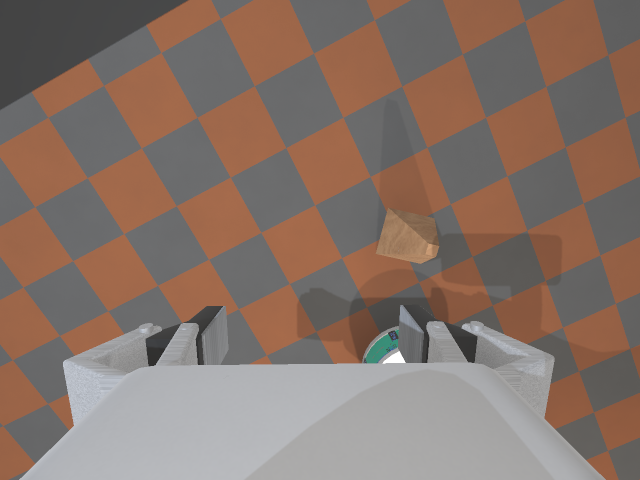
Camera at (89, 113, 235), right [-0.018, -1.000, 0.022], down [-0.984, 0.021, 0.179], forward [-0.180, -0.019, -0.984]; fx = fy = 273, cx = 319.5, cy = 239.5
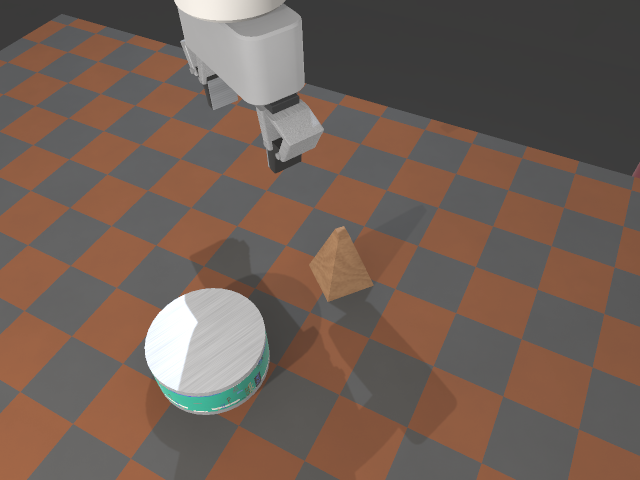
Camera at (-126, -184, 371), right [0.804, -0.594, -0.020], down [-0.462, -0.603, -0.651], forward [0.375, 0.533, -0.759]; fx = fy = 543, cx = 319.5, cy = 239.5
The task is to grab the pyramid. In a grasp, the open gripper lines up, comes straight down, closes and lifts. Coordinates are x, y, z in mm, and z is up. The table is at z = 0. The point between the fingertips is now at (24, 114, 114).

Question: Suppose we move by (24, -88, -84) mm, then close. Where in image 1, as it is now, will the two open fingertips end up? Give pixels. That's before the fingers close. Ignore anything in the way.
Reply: (374, 241) and (479, 241)

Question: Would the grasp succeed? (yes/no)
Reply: yes

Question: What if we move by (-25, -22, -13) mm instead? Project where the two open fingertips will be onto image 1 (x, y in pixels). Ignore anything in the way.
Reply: (279, 357) and (429, 355)

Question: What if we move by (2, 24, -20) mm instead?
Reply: (194, 306) and (344, 305)
